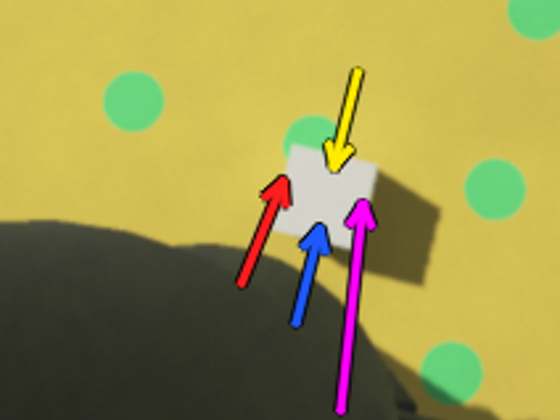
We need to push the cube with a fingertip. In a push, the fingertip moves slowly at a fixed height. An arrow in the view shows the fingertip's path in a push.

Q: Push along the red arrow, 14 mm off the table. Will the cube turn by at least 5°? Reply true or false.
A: true
